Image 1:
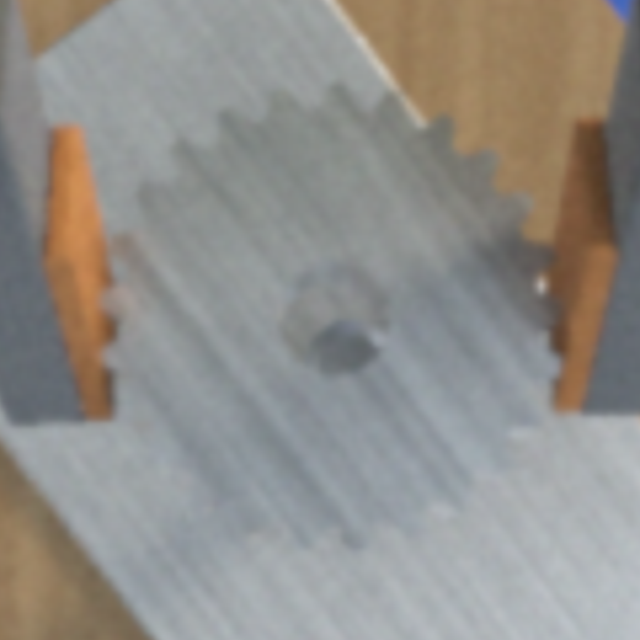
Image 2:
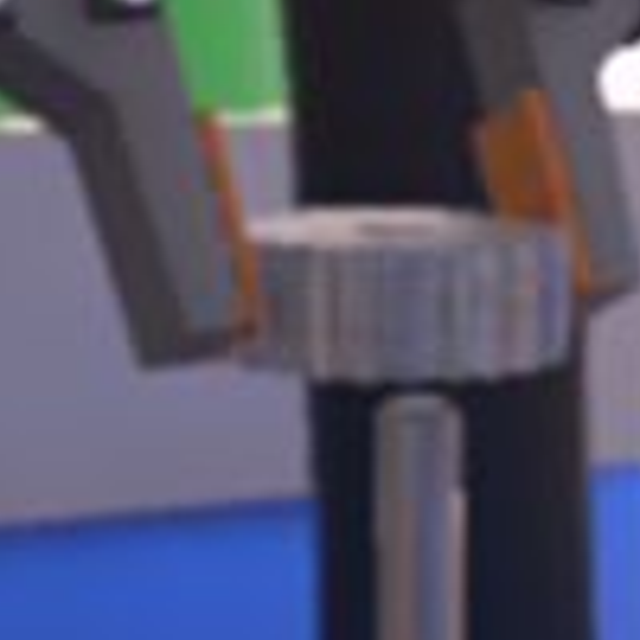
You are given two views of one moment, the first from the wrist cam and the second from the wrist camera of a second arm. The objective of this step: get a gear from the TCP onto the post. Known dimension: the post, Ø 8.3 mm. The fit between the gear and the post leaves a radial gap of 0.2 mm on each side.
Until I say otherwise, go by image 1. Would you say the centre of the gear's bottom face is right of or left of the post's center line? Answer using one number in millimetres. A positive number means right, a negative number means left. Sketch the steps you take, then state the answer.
Leading end at (329, 336), post at (350, 364)
Gap along the axis ≈ 5.0 mm
Pushed straight on, it lands at (329, 342)
Its miss has a component of 21.0 px left
Scale that way ≈ 11.39 px/mm
Offset = 21.0 / 11.39 = 1.8 mm
Final answer: -1.8
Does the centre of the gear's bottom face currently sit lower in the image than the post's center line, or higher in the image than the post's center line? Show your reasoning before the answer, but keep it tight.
Leading end at (329, 336), post at (350, 364)
Gap along the axis ≈ 5.0 mm
Pushed straight on, it lands at (329, 342)
Its miss has a component of 21.5 px up in the image
Scale that way ≈ 11.43 px/mm
Offset = 21.5 / 11.43 = 1.9 mm
Final answer: higher
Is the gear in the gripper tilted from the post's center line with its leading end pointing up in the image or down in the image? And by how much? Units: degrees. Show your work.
Leading end at (329, 336)
10 mm back along its center line: (332, 323)
If it were straight, that would be at (329, 322)
The difference has a component of 0.5 px down in the image
At about 12.67 px/mm, that's 0.5 / 12.67 = 0.0 mm
Its rear end leans asin(0.0 / 10) = 0° that way
Final answer: 0 degrees
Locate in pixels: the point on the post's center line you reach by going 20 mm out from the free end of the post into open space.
(352, 339)
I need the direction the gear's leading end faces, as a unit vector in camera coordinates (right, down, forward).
[-0.05, -0.04, 1.00]
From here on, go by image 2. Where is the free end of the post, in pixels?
(417, 401)
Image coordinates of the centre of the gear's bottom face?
(391, 353)
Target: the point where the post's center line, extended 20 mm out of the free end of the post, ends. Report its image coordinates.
(413, 208)
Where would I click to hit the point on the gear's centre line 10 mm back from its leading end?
(392, 256)
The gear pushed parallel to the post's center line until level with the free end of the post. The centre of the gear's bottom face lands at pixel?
(392, 401)
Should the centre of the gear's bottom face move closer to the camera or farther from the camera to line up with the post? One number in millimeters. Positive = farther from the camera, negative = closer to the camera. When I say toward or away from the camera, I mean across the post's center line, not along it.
-0.7
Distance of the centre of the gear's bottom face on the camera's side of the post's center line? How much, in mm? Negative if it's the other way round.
-0.7
